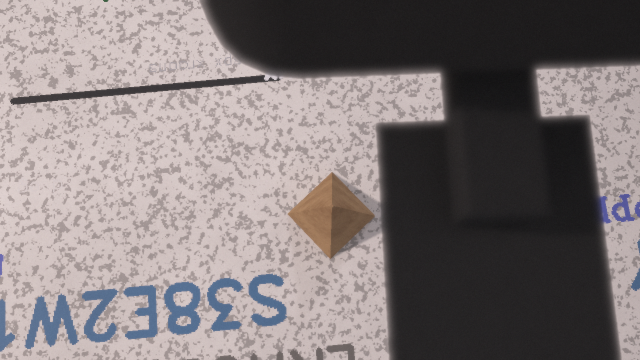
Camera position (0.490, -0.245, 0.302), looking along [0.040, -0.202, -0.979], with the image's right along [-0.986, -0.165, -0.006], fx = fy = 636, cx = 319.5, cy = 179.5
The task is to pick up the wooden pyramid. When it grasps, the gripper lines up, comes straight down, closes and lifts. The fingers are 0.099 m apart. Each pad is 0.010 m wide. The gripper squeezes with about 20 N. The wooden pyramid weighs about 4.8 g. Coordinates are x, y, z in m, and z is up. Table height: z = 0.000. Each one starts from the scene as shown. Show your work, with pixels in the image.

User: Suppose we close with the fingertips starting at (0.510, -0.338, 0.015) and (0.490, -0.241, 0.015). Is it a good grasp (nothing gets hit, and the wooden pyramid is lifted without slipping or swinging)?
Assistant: Open fingertips: (313, 109) and (321, 324)
Their height above the table: 0.015 m
Way in: clear.
The fingers overlap it by 0.009 m from their tips.
They meet a corner or a slope.
That's too steep for friction to hold.
Answer: No.

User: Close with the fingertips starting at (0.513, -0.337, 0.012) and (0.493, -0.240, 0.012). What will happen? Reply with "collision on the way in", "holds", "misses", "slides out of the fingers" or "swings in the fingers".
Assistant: Open fingertips: (308, 112) and (315, 325)
Their height above the table: 0.012 m
Way in: clear.
The fingers overlap it by 0.009 m from their tips.
They meet a corner or a slope.
That's too steep for friction to hold.
Answer: slides out of the fingers
